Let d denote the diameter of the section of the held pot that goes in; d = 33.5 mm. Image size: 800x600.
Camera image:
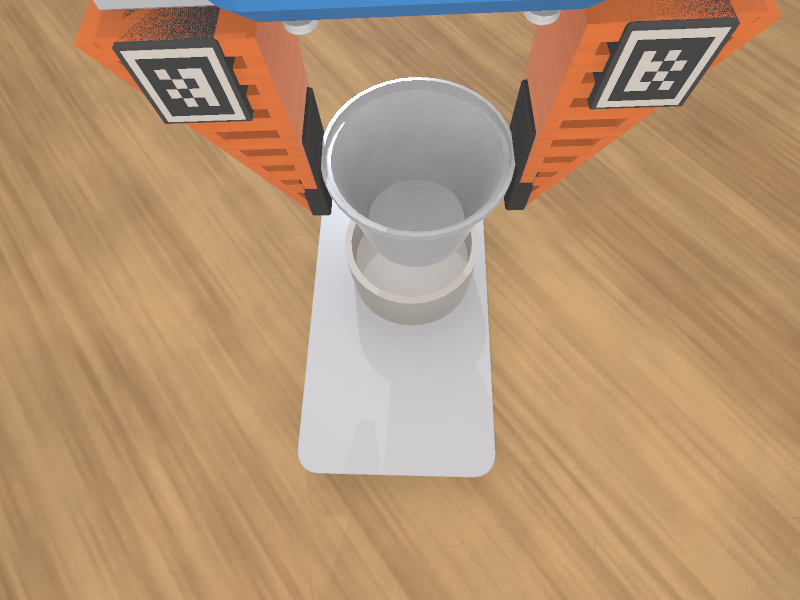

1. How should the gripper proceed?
It's lined up and straight, so push it straight in.
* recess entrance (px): [411, 240]
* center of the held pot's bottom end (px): [416, 221]
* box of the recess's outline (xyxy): [351, 190, 471, 296]
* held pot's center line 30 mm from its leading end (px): [417, 161]
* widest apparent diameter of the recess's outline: 120 px
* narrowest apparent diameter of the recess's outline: 106 px
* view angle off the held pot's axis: 31 deg
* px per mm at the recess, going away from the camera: 2.4
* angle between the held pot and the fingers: 1 deg
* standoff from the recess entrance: 19.0 mm
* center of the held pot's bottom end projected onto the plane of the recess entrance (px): [416, 248]
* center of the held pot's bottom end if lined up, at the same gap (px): [410, 213]
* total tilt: 0 deg
